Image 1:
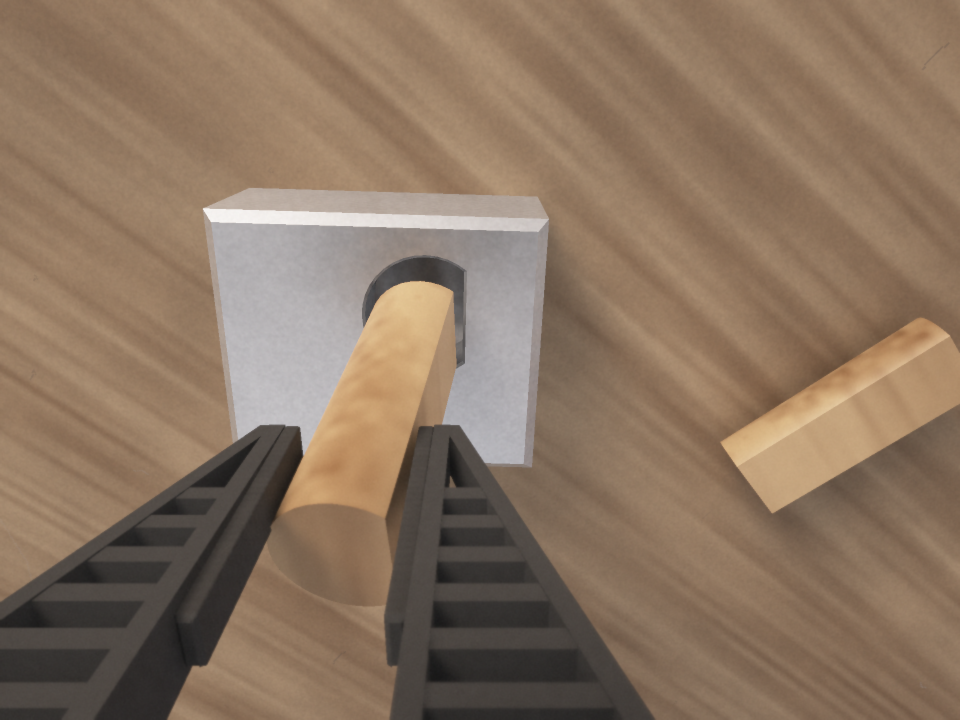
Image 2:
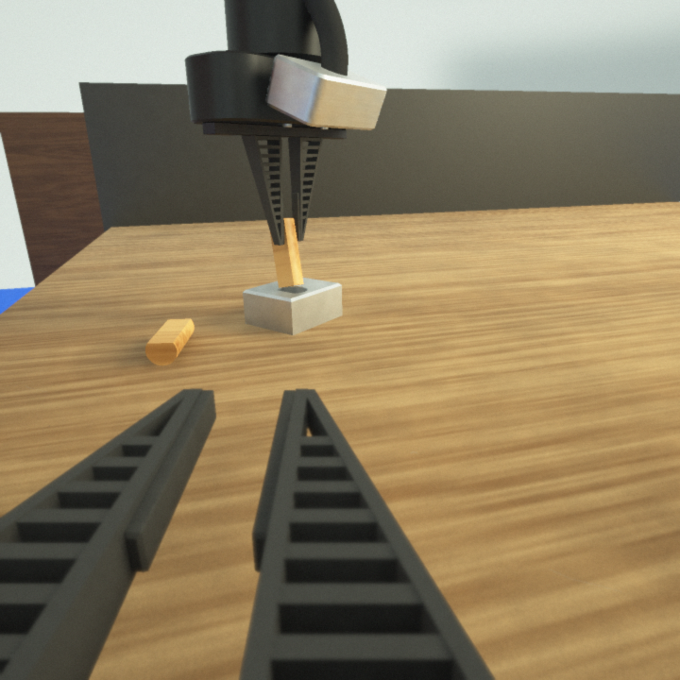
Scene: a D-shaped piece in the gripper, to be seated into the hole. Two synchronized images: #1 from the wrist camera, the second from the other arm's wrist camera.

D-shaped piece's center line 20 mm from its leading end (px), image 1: [395, 414]
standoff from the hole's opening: 2.4 mm
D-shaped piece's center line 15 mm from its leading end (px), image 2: [287, 263]
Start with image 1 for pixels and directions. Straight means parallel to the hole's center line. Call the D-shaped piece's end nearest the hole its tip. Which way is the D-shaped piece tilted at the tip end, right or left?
Right
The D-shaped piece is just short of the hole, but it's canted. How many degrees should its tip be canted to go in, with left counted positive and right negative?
+3°
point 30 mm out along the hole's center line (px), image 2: [290, 243]
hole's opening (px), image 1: [425, 317]
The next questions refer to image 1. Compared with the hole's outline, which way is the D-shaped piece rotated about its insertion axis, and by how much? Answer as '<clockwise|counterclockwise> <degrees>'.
counterclockwise 2
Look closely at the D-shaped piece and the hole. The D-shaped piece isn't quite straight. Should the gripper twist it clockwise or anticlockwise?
clockwise
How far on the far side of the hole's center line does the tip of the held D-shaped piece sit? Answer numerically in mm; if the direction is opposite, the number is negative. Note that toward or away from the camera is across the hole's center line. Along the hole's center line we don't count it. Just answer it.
0.9
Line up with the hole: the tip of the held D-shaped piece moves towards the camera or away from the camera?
towards
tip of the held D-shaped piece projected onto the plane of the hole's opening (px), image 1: [425, 323]
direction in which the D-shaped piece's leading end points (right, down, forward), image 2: [0.14, 0.98, 0.10]
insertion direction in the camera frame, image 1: [0.00, -0.38, 0.92]
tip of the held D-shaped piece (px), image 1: [424, 328]
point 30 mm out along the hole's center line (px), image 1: [405, 402]
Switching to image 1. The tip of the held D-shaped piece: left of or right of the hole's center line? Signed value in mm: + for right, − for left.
0.2
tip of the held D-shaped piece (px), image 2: [291, 286]
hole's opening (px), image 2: [292, 289]
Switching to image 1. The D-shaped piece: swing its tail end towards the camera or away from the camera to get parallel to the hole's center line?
towards
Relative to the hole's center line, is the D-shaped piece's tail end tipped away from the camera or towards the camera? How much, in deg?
15 degrees away
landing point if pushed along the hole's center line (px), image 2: [291, 289]
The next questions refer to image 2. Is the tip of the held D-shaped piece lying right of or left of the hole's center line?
left
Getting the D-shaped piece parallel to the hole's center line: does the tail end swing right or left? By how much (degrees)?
6 degrees right
